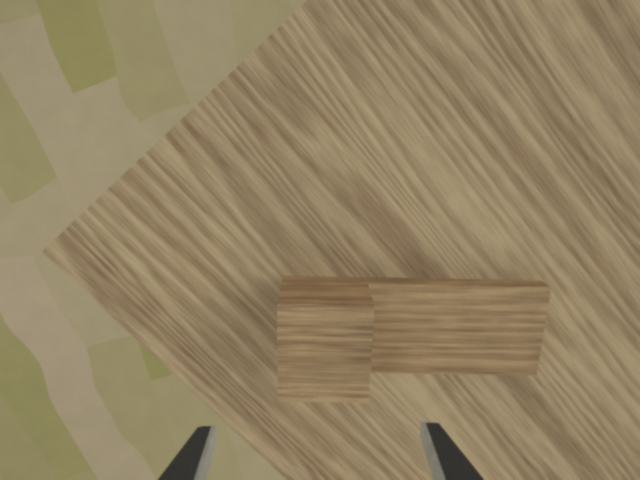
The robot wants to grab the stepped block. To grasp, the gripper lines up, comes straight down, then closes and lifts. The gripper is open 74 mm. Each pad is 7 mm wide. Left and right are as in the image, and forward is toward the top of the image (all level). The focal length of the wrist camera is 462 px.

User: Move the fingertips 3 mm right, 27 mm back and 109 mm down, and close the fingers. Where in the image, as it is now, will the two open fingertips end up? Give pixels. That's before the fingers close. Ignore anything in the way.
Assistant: [260, 349] and [383, 347]

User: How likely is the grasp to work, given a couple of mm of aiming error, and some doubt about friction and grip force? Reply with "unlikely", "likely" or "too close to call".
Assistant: likely

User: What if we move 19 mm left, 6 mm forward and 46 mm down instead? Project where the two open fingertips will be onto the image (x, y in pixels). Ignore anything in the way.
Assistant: [195, 353] and [358, 350]

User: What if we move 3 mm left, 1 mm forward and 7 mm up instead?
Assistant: [204, 443] and [416, 439]

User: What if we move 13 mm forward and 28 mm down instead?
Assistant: [228, 360] and [407, 357]

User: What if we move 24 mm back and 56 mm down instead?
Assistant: [242, 397] and [392, 395]

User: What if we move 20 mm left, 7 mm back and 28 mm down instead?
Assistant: [185, 402] and [358, 400]

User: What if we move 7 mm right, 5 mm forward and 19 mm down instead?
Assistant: [242, 389] and [427, 386]

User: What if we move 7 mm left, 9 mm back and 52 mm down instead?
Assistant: [225, 374] and [380, 372]

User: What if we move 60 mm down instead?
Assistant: [241, 350] and [393, 348]
